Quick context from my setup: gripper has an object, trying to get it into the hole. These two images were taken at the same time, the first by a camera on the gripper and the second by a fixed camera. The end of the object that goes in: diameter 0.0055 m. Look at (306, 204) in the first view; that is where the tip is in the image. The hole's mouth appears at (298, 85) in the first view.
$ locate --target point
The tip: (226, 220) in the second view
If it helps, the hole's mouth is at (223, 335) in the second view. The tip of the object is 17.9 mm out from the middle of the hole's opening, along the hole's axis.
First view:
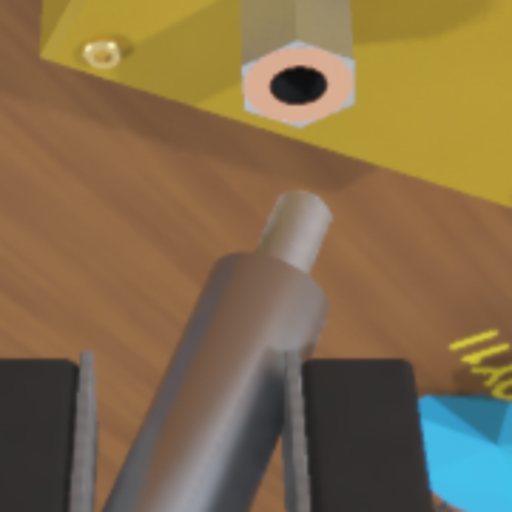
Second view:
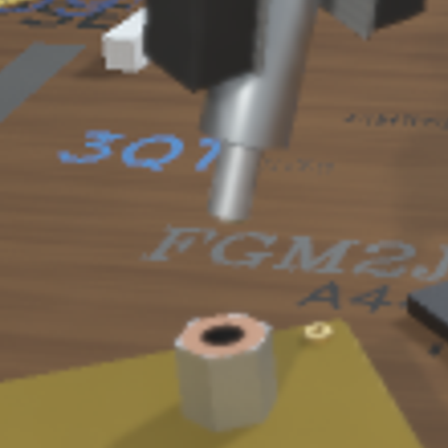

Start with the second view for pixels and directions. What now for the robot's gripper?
Tilt the object's rear end 17 deg left and 12 deg towards the camera, pivoting on its tip. Shift the object 2 mm left and 3 mm away from the camera. Then guide it straight in.
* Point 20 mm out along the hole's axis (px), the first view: (305, 242)
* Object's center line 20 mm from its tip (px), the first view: (236, 370)
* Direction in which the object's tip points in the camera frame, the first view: [0.35, -0.81, 0.46]
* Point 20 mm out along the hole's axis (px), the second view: (209, 198)
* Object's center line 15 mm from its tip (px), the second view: (249, 106)
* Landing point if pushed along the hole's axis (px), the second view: (238, 343)
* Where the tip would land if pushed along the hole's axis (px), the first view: (300, 63)
